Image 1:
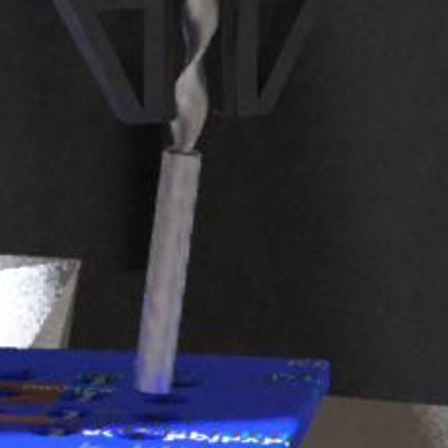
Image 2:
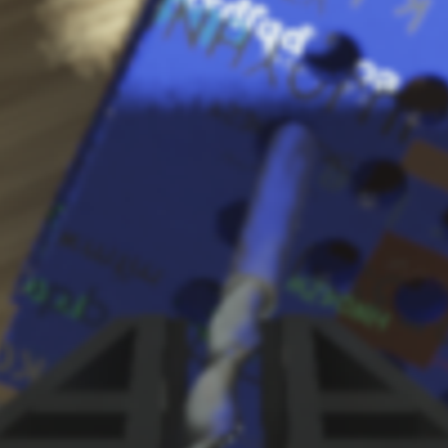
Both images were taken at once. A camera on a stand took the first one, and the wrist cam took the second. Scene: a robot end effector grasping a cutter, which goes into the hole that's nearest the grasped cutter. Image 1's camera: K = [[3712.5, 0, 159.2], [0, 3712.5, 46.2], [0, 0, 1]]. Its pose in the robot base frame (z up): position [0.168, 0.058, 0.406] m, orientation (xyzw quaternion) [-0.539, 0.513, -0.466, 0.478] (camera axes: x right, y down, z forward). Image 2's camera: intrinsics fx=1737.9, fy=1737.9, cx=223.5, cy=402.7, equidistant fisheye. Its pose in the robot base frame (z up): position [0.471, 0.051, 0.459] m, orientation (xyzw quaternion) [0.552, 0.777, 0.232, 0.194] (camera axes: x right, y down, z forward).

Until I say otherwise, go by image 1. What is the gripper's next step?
Swing the cutter's back end 7° to the left and 2° nearer to the camera, pivoting on its leading end. Move the cutter 1.7 mm further from the camera. Then slide it straight in.
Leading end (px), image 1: [151, 393]
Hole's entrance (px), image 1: [153, 416]
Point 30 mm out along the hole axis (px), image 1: [157, 118]
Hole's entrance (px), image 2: [286, 145]
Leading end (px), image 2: [295, 142]
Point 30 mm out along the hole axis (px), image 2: [279, 342]
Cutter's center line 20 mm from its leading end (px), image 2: [258, 266]
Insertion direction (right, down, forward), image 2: [0.05, -0.58, 0.82]
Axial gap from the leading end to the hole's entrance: 2.6 mm
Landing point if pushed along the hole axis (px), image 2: [295, 128]
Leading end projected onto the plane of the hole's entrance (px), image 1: [150, 419]
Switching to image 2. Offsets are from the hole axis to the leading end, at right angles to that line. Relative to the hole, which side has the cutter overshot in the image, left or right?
Right
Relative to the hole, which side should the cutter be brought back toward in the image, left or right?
Left
